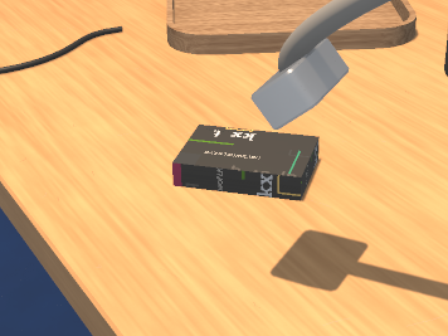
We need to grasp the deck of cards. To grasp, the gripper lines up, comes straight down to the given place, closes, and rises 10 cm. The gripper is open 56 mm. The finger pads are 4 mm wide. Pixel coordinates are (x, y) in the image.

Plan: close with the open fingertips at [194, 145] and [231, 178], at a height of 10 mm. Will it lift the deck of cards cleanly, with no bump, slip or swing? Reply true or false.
false
